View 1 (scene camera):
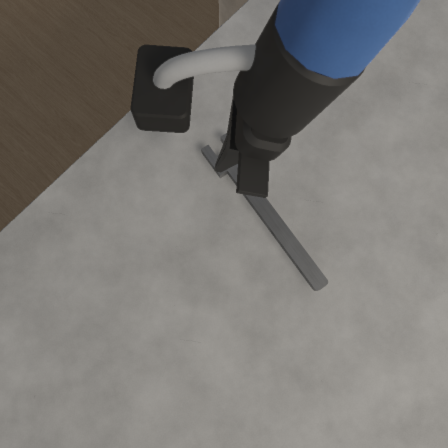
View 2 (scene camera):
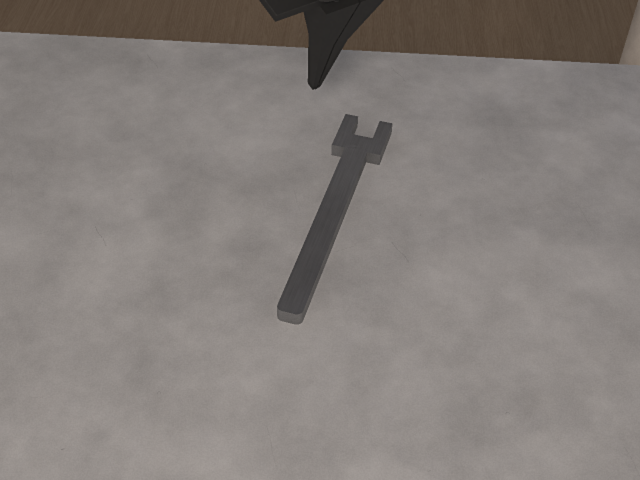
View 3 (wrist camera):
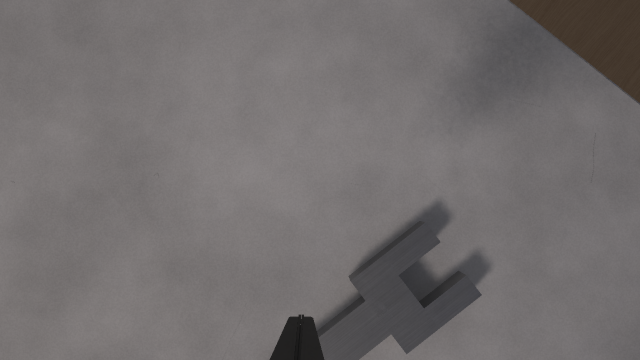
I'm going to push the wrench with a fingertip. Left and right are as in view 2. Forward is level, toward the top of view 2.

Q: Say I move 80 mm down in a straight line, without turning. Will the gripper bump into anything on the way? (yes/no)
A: yes
